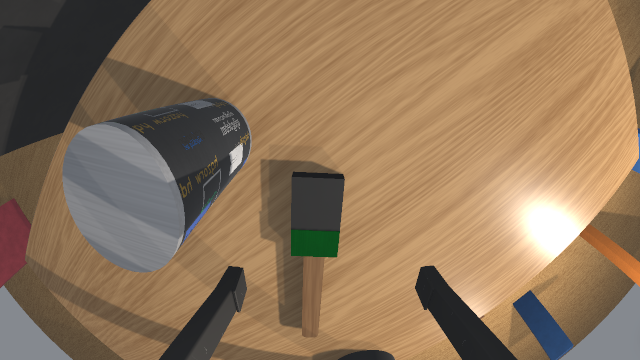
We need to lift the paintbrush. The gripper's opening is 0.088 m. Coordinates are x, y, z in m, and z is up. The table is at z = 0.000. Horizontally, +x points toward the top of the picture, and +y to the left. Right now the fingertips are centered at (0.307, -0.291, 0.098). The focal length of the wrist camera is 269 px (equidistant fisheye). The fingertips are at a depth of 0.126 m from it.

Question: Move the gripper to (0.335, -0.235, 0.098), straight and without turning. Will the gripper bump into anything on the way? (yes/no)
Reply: yes

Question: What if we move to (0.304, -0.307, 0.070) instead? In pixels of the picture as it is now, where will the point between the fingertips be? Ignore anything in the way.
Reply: (358, 251)

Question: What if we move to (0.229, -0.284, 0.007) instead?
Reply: (318, 278)

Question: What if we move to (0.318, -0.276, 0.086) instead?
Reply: (303, 250)

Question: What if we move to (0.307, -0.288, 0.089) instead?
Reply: (327, 269)

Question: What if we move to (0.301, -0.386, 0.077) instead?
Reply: (477, 253)

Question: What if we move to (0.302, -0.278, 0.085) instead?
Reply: (308, 271)

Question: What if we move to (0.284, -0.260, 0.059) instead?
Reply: (283, 266)

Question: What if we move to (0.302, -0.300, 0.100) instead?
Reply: (351, 289)
